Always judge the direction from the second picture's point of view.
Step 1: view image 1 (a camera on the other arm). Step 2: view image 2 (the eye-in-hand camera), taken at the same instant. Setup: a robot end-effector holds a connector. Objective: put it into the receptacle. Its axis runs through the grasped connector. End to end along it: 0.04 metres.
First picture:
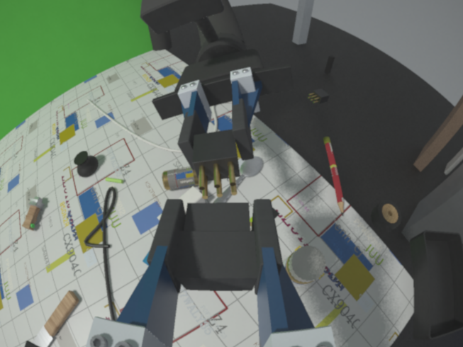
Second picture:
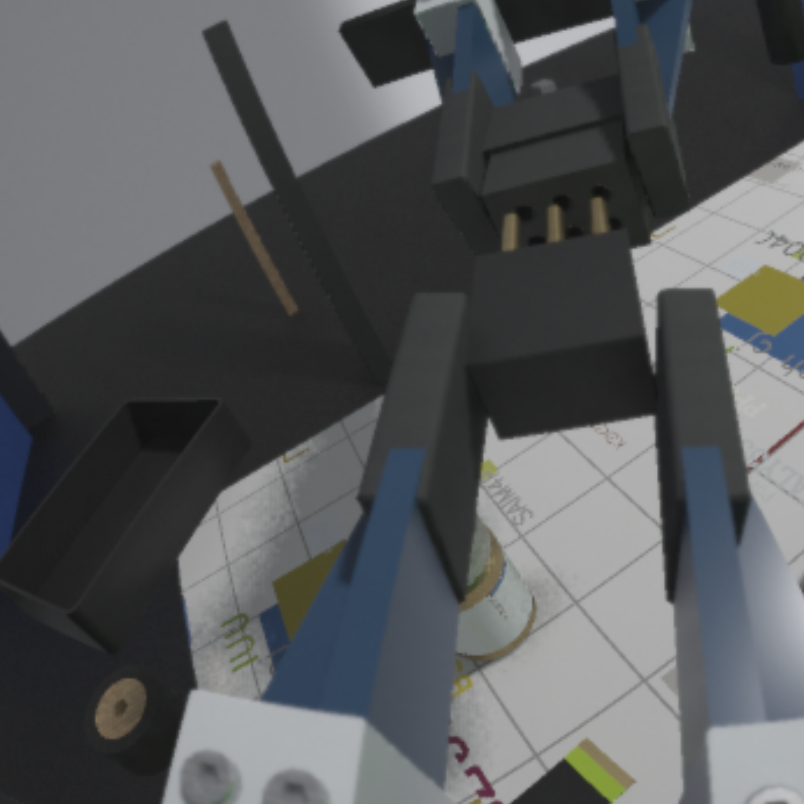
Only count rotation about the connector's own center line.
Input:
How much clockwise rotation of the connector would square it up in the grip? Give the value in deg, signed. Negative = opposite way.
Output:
+8.4

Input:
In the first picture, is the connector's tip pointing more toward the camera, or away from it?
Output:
Toward
